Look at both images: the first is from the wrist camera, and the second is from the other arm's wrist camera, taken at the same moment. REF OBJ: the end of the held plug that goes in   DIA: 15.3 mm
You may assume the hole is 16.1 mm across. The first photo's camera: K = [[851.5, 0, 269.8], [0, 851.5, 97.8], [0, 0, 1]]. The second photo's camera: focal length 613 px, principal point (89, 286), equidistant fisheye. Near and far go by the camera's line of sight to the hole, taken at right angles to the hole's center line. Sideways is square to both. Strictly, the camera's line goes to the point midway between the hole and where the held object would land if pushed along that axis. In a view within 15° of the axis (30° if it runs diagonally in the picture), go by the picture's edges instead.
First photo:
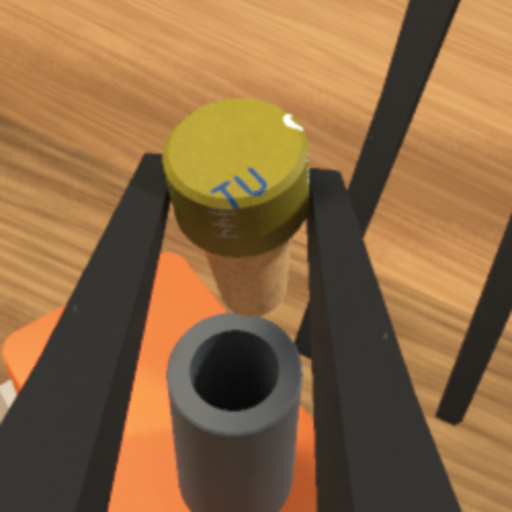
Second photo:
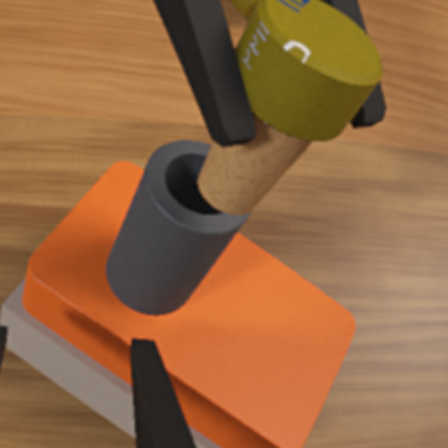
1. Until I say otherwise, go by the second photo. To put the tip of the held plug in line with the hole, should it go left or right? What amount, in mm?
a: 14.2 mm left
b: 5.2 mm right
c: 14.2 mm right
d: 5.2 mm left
d
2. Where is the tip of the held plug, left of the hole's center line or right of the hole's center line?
Right
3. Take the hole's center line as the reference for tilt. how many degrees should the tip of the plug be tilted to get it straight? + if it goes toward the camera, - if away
-6°
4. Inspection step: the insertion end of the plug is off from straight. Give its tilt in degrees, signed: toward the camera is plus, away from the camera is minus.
6°
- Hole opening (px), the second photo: (201, 183)
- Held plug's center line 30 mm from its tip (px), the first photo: (239, 180)
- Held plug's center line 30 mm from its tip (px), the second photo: (301, 70)
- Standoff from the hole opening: 11.8 mm
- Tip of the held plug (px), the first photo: (253, 286)
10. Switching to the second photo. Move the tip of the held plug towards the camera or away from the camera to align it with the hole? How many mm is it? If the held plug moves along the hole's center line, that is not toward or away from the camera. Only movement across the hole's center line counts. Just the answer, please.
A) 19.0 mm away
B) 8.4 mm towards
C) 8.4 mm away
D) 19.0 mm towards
C
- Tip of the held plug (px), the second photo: (227, 189)
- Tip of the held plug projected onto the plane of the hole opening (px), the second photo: (207, 222)
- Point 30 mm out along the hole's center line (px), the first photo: (233, 268)
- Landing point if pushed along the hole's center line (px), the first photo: (252, 324)
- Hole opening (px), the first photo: (234, 369)
